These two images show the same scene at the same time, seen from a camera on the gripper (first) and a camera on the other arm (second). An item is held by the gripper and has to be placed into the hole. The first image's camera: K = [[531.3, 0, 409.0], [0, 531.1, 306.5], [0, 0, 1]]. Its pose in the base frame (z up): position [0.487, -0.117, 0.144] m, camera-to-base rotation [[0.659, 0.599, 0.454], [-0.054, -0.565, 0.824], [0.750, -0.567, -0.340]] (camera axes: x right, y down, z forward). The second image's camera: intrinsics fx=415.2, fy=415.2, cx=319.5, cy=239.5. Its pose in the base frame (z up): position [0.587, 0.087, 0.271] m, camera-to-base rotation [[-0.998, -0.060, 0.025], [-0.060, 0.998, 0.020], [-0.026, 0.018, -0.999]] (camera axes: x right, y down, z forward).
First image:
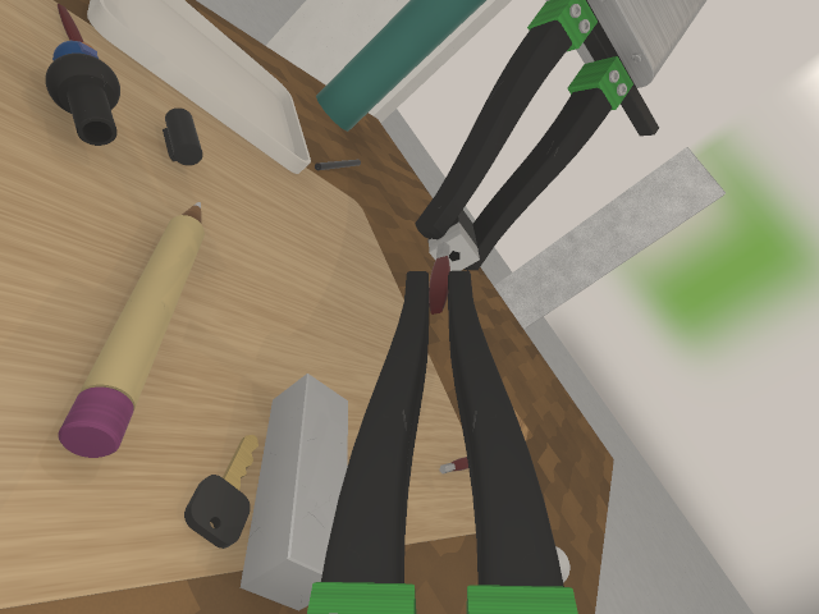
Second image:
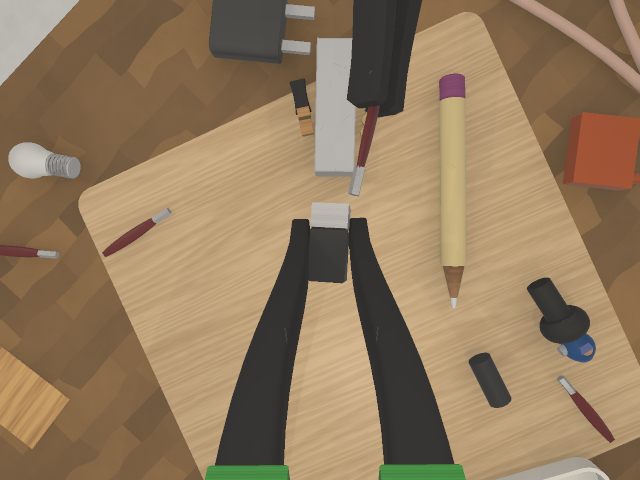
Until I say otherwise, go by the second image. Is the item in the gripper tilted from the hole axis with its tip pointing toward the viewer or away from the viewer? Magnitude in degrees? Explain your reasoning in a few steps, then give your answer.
Tip at (353, 194)
30 mm back along its center line: (369, 126)
If it were straight, that would be at (357, 124)
The difference has a component of 0.4 px toward the viewer
At about 0.81 px/mm, that's 0.4 / 0.81 = 0.5 mm
Its rear end leans asin(0.5 / 30) = 1° that way, so its tip points away from the viewer
Final answer: away, 1°
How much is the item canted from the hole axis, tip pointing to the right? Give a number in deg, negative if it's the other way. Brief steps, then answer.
Tip at (353, 194)
30 mm back along its center line: (369, 126)
If it were straight, that would be at (357, 124)
The difference has a component of 12.0 px to the right
At about 2.37 px/mm, that's 12.0 / 2.37 = 5.1 mm
Its rear end leans asin(5.1 / 30) = 10° that way, so its tip points to the left
Final answer: -10
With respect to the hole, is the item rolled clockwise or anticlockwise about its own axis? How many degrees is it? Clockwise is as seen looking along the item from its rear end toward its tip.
clockwise, 18°
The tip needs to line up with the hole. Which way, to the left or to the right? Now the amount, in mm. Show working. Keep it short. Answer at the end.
Tip at (353, 194), hole at (332, 205)
Gap along the axis ≈ 5.0 mm
Pushed straight in, it lands at (353, 206)
Its miss has a component of 21.1 px to the right
Scale that way ≈ 2.38 px/mm
Offset = 21.1 / 2.38 = 8.9 mm
Final answer: left, 8.9 mm
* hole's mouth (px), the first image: (454, 256)
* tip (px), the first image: (443, 247)
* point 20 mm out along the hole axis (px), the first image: (457, 283)
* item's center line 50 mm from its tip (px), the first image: (436, 308)
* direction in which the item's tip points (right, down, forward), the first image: [0.10, -0.49, 0.87]
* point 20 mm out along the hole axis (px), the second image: (334, 159)
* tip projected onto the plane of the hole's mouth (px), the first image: (443, 240)
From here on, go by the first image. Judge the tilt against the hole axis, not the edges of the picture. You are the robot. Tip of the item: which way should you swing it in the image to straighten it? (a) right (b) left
b
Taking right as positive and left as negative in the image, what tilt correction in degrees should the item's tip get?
-4°
